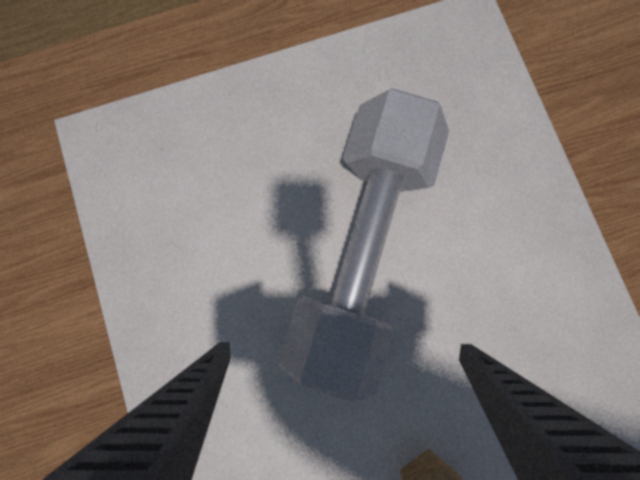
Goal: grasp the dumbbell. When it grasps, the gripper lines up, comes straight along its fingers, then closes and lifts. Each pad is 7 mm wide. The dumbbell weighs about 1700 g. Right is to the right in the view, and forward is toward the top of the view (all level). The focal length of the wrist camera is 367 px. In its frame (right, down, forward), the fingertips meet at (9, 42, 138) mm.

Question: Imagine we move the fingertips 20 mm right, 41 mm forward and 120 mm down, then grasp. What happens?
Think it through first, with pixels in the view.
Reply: Open fingertips: (299, 264) and (420, 265)
Their height above the table: 21 mm
Way in: clear.
The fingers overlap it by 24 mm from their tips.
Width at the pads: 28 mm
Once gripped, the pads press on it about 20° from head-on.
Weight: about 1700 g
Center of mass: (367, 241)
That's more twist than the pads can resist.
Answer: It swings in the fingers, since they grip too far from its center of mass.

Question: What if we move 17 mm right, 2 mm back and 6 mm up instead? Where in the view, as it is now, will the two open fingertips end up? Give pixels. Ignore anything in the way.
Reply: (273, 358) and (513, 359)

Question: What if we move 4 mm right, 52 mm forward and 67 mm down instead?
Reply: (268, 239) and (417, 240)

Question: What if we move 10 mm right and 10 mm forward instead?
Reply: (258, 322) and (484, 324)

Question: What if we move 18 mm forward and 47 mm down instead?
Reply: (253, 299) and (422, 300)

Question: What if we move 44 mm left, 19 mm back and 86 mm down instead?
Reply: (190, 361) and (333, 362)

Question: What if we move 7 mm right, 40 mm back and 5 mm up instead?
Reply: (244, 471) and (492, 472)

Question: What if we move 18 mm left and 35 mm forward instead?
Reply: (187, 257) and (408, 259)
